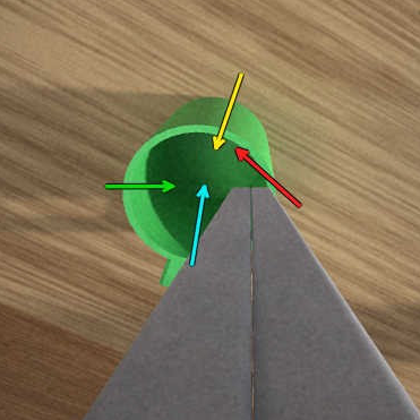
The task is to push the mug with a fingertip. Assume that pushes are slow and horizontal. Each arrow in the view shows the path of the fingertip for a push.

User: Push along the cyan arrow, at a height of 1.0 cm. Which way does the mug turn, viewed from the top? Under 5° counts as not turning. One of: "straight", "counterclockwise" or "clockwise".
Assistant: straight
